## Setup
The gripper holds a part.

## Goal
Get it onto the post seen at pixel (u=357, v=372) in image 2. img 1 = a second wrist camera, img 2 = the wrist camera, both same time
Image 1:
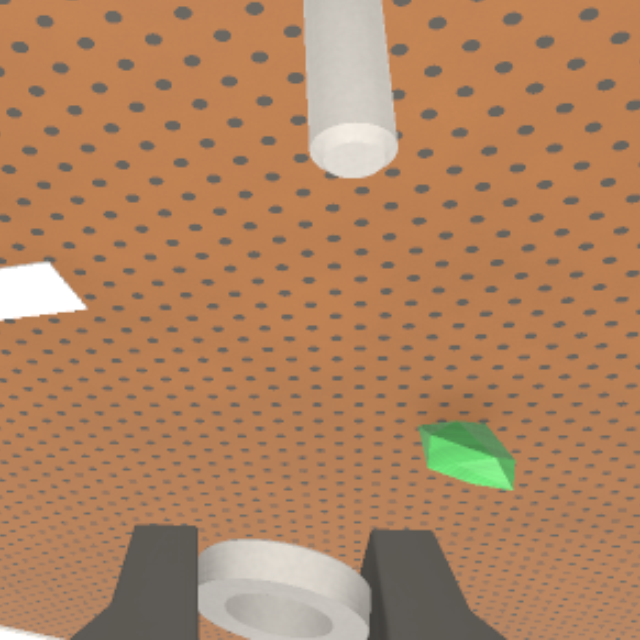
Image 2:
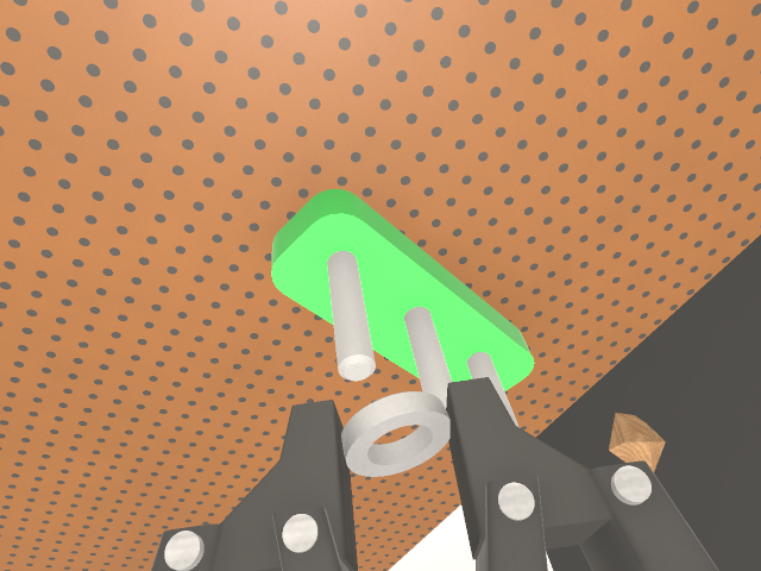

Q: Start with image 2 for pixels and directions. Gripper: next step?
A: Tilt the part's rear end 9° left and 5° closer to the camera, pivoting on its leading end. Shift the part 5.3 mm left and 25.9 mm farther from the camera. Then guide it straight on.
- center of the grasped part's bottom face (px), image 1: [283, 576]
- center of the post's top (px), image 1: [354, 160]
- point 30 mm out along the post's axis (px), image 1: [375, 431]
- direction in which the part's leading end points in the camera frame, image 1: [0.21, -0.69, 0.69]
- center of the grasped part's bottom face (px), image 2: [392, 424]
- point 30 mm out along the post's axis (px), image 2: [372, 480]
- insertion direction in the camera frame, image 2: [-0.14, -0.62, 0.77]
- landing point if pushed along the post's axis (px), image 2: [367, 290]
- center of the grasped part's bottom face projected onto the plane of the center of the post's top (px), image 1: [278, 277]
